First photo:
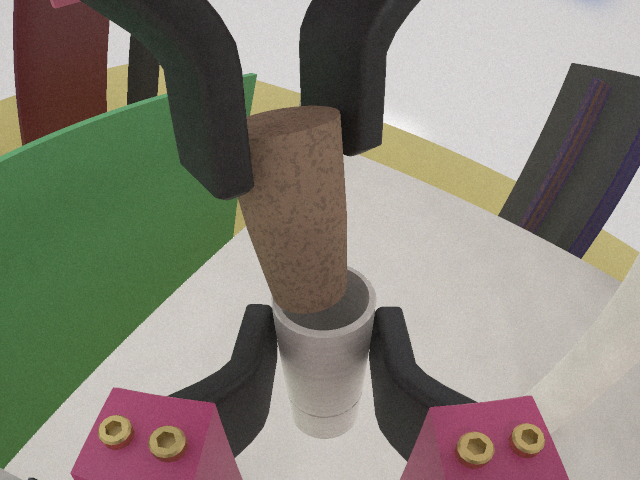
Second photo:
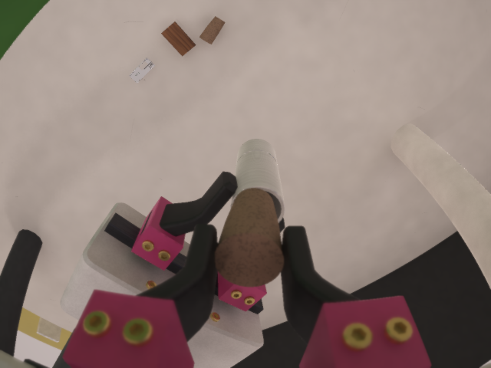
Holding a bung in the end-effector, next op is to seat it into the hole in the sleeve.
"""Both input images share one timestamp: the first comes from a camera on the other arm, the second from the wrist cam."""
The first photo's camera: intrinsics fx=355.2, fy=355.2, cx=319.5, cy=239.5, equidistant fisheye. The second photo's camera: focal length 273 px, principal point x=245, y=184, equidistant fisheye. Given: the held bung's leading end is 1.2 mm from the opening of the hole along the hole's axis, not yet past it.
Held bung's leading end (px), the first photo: x=309, y=287
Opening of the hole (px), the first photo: x=323, y=294
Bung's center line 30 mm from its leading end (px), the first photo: x=284, y=147
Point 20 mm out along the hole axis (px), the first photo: x=323, y=213
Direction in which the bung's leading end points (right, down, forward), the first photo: [0.12, 0.83, 0.54]
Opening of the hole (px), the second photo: x=257, y=210
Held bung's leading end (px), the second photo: x=253, y=206
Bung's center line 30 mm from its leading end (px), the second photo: x=249, y=251
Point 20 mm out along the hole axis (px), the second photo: x=258, y=243
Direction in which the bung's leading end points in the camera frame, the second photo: [0.07, -0.38, 0.92]
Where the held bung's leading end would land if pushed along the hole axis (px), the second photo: x=253, y=204
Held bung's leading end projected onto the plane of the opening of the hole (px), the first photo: x=309, y=291

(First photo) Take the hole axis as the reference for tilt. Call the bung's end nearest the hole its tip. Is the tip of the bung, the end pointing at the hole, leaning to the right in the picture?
Yes

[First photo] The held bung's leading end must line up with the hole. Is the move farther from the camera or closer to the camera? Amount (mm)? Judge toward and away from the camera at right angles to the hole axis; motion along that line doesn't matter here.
Closer, 1.2 mm

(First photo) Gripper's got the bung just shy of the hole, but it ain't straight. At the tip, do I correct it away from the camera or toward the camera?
Away

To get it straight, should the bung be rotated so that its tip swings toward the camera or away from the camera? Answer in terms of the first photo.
Away from the camera

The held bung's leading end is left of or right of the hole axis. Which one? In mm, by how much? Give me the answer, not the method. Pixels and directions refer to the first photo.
Left, 3.0 mm

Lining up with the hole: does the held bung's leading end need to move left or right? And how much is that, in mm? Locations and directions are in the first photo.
Right, 3.0 mm

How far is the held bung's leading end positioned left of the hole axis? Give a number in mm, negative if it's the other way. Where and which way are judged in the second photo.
1.6

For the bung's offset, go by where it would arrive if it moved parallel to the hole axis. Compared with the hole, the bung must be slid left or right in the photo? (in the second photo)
Right

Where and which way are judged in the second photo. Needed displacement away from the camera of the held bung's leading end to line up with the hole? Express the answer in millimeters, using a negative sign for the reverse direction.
2.8

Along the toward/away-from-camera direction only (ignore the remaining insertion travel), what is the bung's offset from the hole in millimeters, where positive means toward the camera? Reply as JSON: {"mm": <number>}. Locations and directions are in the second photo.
{"mm": 2.8}
